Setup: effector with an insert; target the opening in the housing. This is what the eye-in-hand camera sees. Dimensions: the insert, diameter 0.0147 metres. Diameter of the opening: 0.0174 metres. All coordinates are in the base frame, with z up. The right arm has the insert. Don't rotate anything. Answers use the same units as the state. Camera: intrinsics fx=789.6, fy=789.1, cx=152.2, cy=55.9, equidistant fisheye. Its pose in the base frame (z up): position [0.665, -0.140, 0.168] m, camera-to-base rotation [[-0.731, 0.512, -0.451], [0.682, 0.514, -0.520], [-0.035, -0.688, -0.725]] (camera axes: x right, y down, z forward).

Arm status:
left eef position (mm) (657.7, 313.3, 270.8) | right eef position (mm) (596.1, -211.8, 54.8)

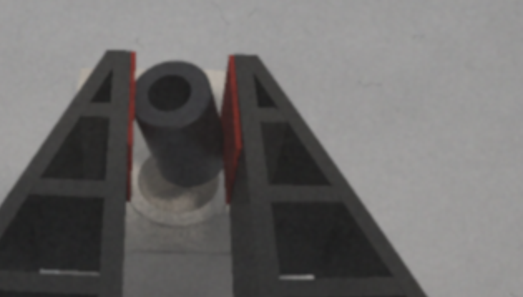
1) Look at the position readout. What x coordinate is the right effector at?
596.1
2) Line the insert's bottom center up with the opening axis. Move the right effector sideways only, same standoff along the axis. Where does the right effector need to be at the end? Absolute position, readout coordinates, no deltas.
(595.9, -215.7, 54.8)
